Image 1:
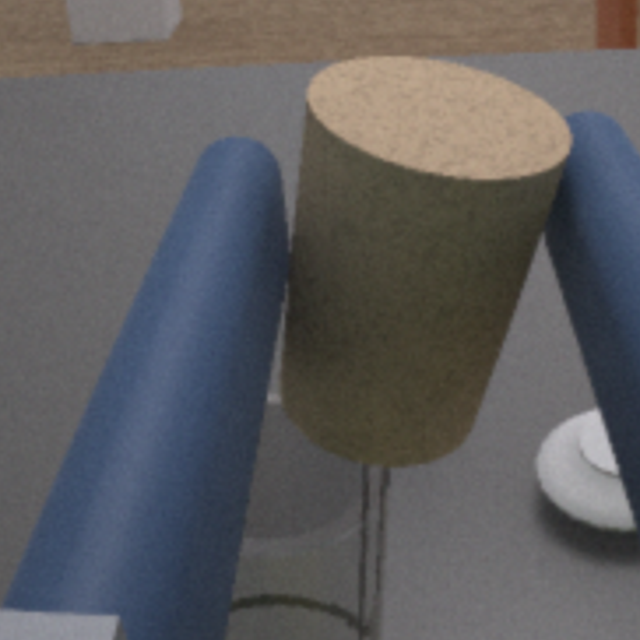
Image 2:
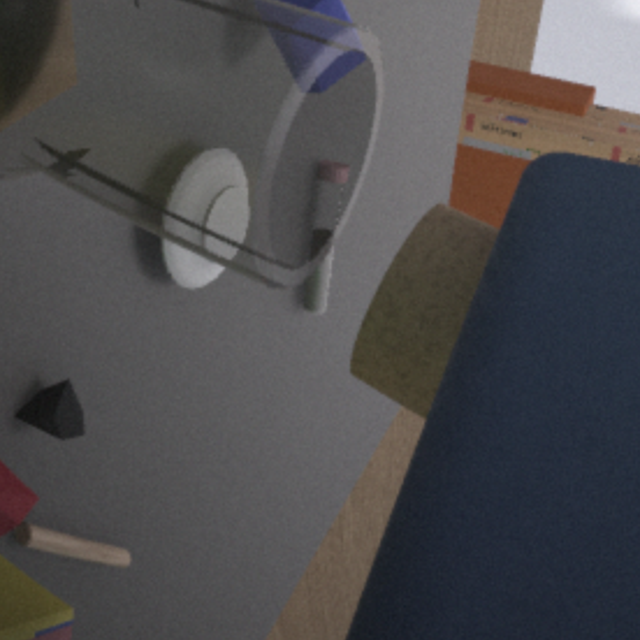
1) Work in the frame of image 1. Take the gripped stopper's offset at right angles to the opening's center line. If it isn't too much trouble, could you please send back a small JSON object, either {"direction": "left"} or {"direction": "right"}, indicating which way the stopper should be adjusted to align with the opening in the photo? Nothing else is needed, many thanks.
{"direction": "left"}

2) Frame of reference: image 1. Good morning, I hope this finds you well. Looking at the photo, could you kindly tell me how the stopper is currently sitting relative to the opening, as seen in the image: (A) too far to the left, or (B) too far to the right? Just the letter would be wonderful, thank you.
B

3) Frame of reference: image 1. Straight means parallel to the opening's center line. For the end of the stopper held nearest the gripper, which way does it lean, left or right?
right

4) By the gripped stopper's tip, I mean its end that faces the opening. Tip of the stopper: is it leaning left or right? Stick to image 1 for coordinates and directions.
Left.

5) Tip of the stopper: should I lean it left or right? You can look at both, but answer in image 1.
Right.

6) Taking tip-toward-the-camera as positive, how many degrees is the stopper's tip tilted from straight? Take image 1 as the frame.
-4.0 degrees
